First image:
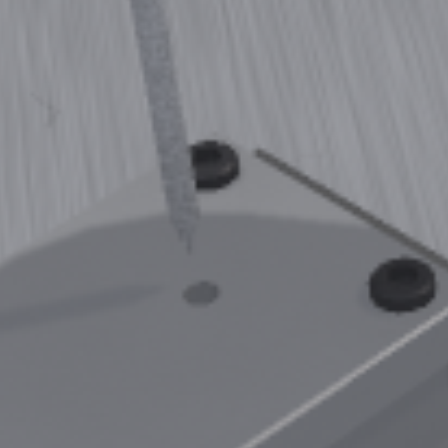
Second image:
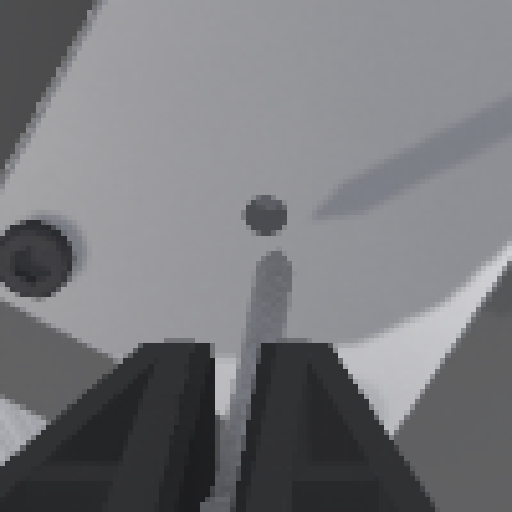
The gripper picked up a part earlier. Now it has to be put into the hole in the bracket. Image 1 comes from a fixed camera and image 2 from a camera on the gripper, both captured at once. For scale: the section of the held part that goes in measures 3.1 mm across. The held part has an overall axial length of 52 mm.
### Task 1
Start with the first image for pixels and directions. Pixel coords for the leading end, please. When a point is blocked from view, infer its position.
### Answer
(190,251)
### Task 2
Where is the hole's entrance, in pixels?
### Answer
(201,293)
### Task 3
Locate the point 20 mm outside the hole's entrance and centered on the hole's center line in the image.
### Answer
(173,129)
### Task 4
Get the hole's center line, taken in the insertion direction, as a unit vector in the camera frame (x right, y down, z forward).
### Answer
[0.07, 0.76, 0.65]
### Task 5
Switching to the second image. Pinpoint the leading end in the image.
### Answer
(277,251)
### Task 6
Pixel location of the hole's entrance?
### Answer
(265,215)
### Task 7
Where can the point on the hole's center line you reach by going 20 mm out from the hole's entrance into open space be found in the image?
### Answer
(248,309)
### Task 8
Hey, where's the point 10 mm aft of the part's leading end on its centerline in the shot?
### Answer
(270,296)
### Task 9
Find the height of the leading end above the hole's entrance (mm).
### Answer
3.7
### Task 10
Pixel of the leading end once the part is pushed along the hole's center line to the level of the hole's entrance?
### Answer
(280,235)
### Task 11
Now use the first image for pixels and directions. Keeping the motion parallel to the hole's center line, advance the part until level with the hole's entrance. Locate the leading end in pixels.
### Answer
(195,281)
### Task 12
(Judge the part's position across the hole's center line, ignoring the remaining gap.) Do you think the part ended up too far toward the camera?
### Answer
No
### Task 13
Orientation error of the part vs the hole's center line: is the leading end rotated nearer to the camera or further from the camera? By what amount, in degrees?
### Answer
0.7 degrees further
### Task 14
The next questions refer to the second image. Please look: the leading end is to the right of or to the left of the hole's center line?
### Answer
right
